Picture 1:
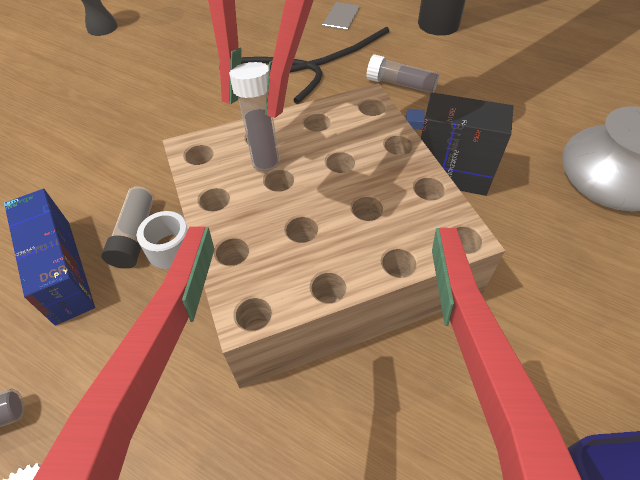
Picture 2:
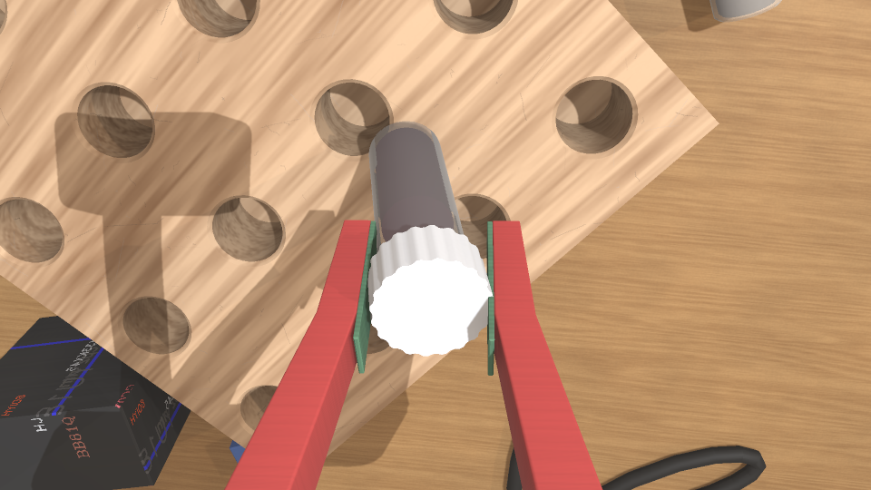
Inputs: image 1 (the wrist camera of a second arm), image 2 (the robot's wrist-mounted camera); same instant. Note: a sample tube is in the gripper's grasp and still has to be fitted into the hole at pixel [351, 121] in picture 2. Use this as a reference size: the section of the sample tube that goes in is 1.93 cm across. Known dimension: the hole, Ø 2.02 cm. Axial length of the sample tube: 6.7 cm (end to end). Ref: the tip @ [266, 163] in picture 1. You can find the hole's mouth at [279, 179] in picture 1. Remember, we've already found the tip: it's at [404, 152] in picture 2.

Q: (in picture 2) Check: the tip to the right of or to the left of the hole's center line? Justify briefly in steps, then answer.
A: Tip at [404, 152], hole at [351, 121]
Gap along the axis ≈ 1.9 mm
Pushed straight in, it lands at [405, 150]
Its miss has a component of 59.8 px to the right
Scale that way ≈ 3.76 px/mm
Offset = 59.8 / 3.76 = 15.9 mm
=> Right
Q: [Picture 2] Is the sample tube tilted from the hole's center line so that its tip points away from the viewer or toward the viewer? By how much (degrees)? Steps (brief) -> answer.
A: Tip at [404, 152]
50 mm back along its center line: [423, 260]
If it were straight, that would be at [391, 230]
The difference has a component of 22.1 px away from the viewer
At about 4.32 px/mm, that's 22.1 / 4.32 = 5.1 mm
Its rear end leans asin(5.1 / 50) = 6° that way, so its tip points toward the viewer
=> Toward, 6 degrees
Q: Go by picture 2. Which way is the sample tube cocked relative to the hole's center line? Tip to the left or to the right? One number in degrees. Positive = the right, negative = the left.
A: -10
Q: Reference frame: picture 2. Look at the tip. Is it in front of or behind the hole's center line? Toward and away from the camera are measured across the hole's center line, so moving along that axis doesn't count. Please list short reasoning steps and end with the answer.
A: Picture 2: tip at [404, 152], hole at [351, 121]
Picture 1: tip at [266, 163], hole at [279, 179]
Let g be the gap along the axis, d the offset away from picture 2's camera, and s the offset to the right in picture 2
s ≈ 15.9 mm
In picture 2 it looks 1.9 mm out along the axis: 0.3 g + 0.94 d - 0.12 s = 1.9
In picture 1 it looks 11.8 mm out along the axis: 0.69 g + 0.47 d + 0.56 s = 11.8
Solving: g = 1.8 mm, d = 3.5 mm
=> Behind
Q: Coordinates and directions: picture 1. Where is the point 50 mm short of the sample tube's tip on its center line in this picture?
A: [254, 96]
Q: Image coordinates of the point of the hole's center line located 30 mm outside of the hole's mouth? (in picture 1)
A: [275, 146]
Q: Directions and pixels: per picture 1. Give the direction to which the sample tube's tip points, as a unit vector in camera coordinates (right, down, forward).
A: [0.08, 0.73, 0.68]
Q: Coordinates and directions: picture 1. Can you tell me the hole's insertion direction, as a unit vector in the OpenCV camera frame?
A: [0.02, 0.58, 0.81]
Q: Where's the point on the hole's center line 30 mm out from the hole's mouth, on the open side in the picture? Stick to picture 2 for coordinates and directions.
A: [335, 158]
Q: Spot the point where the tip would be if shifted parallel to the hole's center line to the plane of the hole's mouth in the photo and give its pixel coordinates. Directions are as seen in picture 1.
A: [266, 165]
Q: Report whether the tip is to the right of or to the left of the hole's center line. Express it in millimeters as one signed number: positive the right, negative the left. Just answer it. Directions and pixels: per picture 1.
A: -7.3
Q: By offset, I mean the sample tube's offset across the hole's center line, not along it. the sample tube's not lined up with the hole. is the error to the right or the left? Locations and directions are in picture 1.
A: to the left
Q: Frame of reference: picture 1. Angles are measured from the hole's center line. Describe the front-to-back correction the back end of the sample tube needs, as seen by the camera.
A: Leaning toward the camera
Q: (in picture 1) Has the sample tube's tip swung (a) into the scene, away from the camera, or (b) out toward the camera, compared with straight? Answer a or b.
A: b
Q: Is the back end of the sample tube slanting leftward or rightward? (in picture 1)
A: It slants leftward.
